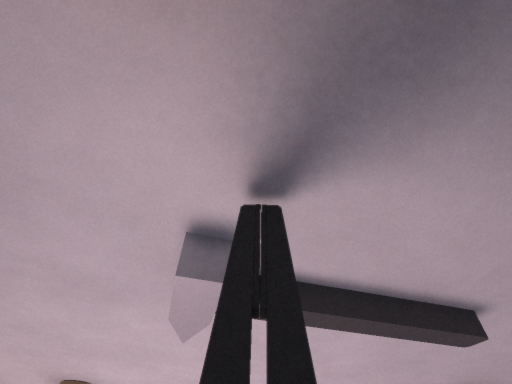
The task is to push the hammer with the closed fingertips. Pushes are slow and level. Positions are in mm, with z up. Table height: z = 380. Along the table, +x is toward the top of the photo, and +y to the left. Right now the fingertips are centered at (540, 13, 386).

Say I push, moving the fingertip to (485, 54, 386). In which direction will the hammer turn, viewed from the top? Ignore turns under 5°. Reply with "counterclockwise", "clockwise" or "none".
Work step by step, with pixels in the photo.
The push goes from (261, 210) to (179, 278).
In the photo, it goes mostly left.
The center of mass is at (216, 293). Projected to the push's height, it's at (217, 285).
The push's line passes above the center of mass.
Pushing left, above the center of mass, turns it counterclockwise.
Answer: counterclockwise
